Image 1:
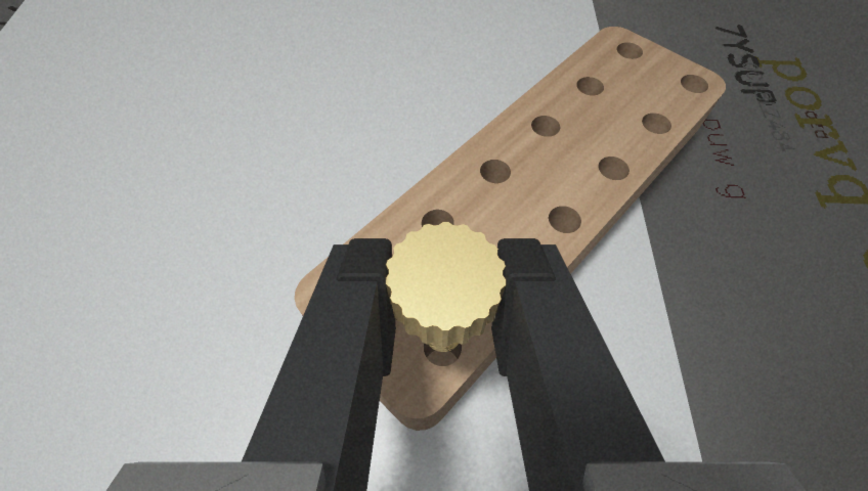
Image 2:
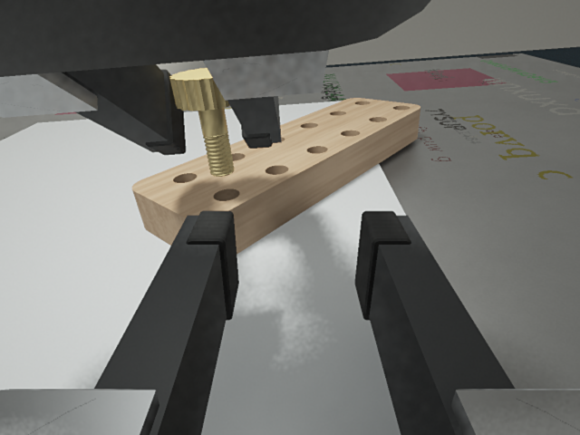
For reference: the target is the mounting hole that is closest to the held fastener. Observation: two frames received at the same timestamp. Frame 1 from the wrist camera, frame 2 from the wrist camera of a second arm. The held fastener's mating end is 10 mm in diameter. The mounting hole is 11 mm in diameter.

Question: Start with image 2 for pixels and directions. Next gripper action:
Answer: It's lined up and straight, so slide it straight in.
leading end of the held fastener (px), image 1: x=443, y=334
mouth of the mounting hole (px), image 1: x=442, y=347
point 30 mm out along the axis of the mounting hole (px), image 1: x=444, y=307
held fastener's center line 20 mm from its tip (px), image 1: x=444, y=306
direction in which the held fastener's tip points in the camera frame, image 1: [0.00, 0.50, 0.87]
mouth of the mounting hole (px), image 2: x=226, y=194
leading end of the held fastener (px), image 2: x=222, y=171
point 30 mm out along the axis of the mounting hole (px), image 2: x=213, y=123
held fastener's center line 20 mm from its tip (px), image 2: x=213, y=122
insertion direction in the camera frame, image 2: [0.07, 0.86, 0.51]
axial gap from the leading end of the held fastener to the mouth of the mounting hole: 10.2 mm
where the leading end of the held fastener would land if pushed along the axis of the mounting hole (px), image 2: x=226, y=194
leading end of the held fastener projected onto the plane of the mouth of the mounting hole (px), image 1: x=442, y=346
